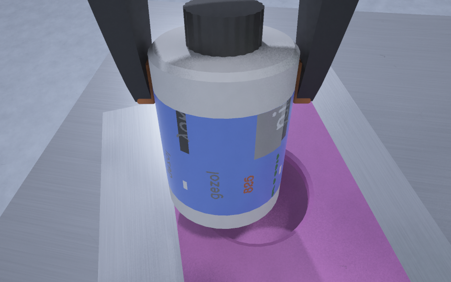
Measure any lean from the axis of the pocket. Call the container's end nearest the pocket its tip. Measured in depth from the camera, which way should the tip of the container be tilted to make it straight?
Away from the camera

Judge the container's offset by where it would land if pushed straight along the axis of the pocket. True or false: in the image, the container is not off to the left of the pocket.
False

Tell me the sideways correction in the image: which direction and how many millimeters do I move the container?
Right, 15 mm

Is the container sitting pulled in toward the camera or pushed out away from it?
Pulled in toward the camera, 4 mm.

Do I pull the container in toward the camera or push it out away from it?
Push it out away from the camera, 4 mm.

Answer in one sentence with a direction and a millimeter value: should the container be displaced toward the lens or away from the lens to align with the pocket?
It should be displaced 4 mm away from the lens.

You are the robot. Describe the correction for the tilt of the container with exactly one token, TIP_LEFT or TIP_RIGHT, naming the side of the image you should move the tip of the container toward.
TIP_RIGHT

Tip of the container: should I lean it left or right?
Right.
